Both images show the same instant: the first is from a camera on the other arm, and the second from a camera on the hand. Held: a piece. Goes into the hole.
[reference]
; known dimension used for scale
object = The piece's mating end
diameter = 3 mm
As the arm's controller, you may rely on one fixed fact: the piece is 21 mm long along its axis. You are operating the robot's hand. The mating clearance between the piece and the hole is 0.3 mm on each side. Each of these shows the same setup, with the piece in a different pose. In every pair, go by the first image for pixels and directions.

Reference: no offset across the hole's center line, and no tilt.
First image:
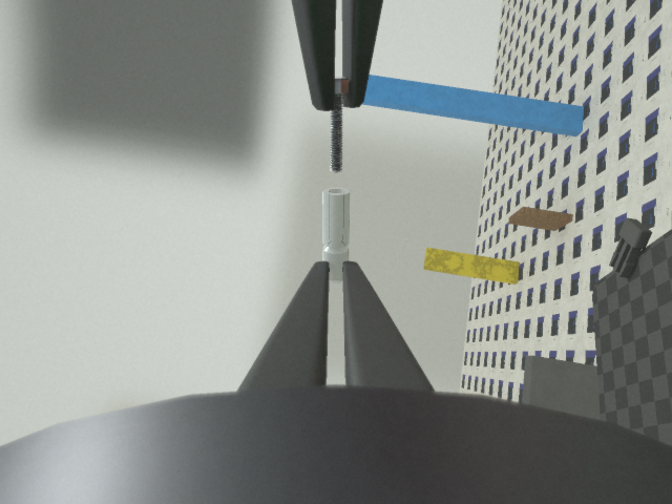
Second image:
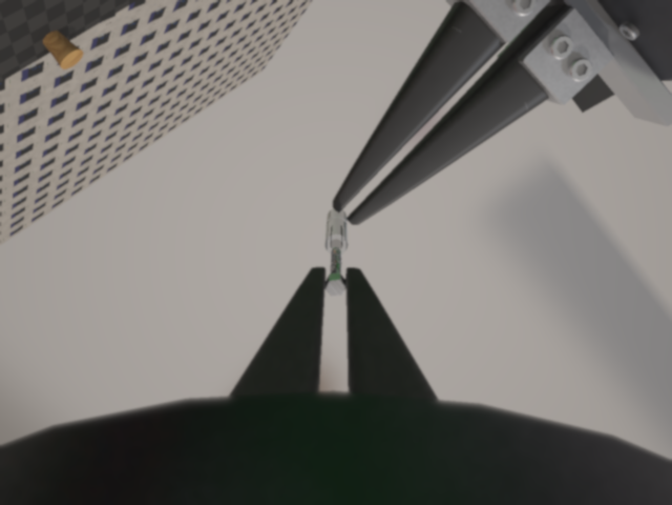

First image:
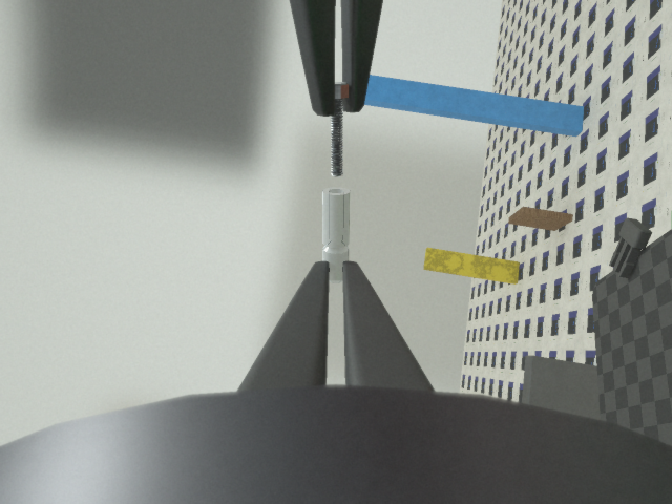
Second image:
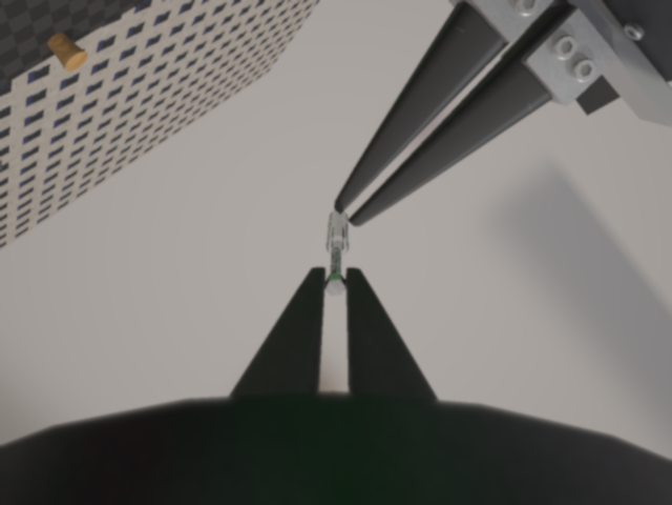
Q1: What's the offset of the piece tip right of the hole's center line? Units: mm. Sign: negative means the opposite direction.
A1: 0.2
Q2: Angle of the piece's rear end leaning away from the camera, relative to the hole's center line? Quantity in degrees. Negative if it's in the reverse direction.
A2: 0
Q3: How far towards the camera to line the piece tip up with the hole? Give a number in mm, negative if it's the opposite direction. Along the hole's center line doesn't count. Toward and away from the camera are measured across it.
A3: 0.2

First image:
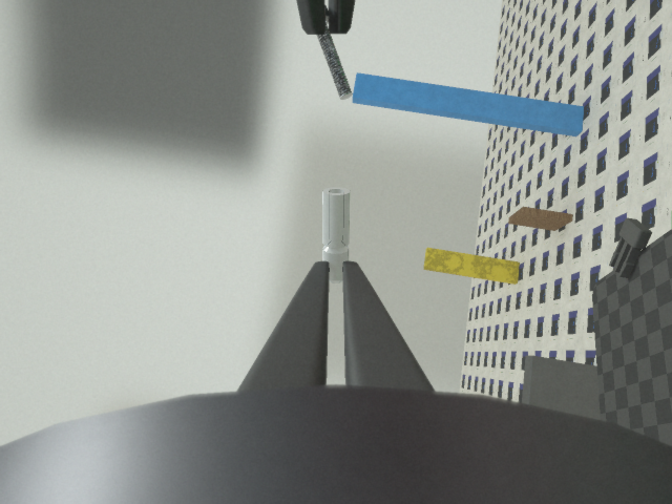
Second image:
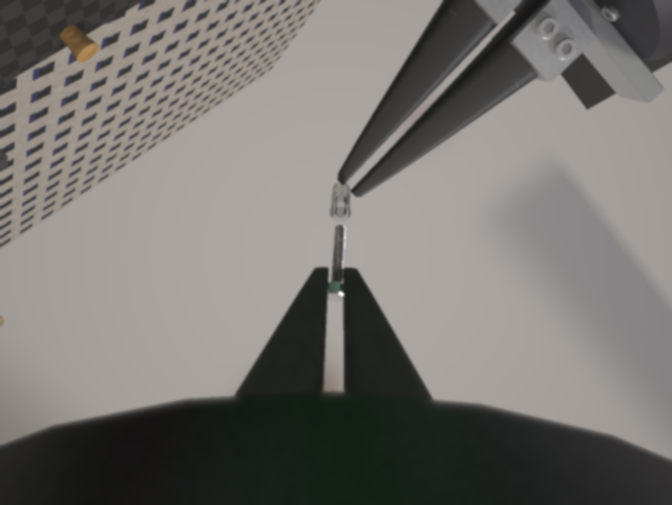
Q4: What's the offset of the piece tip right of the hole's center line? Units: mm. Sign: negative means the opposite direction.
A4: 2.2
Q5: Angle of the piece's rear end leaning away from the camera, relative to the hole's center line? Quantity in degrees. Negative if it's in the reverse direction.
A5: 28
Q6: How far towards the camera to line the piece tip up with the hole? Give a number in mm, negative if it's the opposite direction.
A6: -2.8

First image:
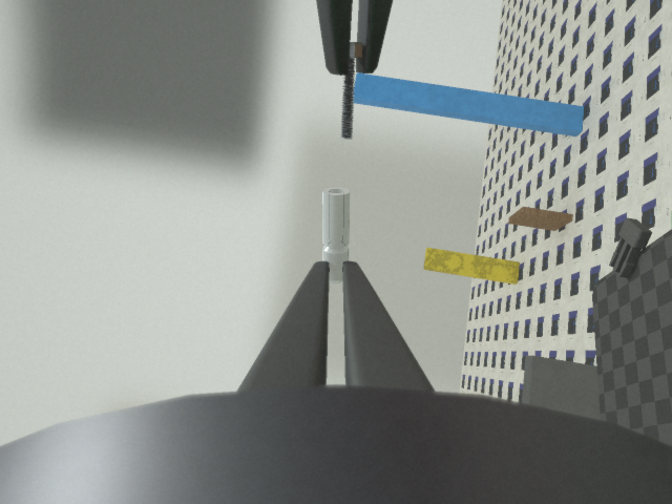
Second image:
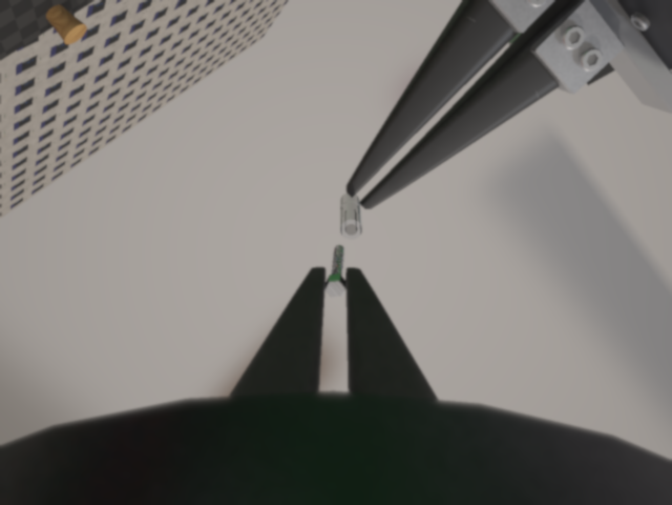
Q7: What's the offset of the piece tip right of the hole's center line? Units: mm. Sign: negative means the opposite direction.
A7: 2.3
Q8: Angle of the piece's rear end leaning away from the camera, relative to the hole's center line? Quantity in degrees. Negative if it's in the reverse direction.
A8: 2
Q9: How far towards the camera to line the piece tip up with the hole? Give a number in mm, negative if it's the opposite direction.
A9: 2.7

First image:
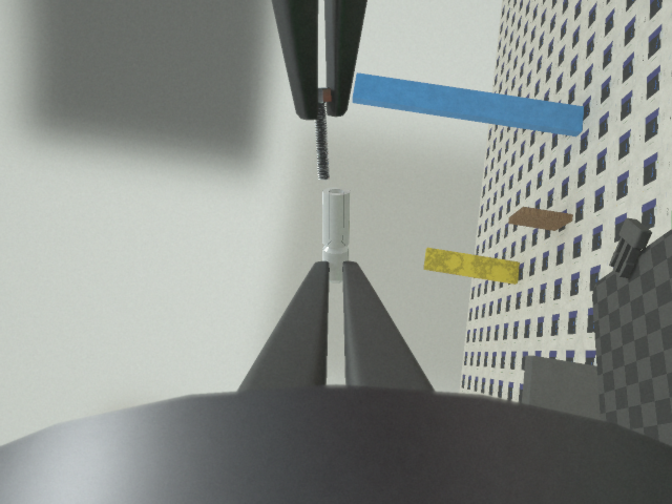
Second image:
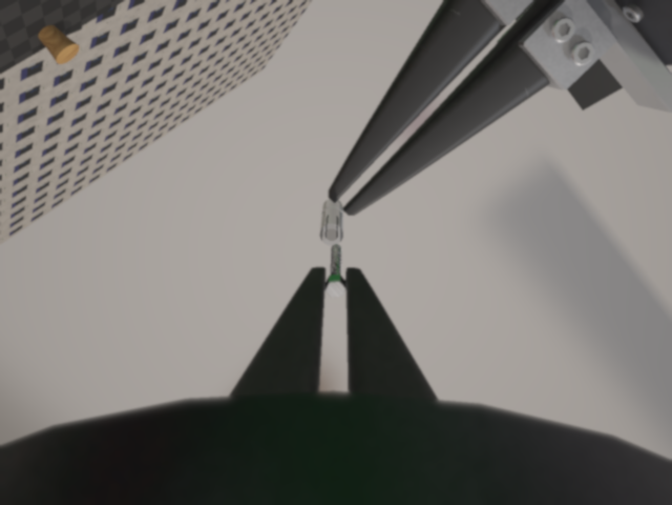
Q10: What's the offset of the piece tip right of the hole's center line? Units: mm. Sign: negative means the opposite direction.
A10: -3.0
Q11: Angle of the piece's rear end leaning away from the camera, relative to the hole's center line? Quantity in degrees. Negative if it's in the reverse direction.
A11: 3
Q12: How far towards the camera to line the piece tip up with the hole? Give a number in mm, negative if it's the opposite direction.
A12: 1.3
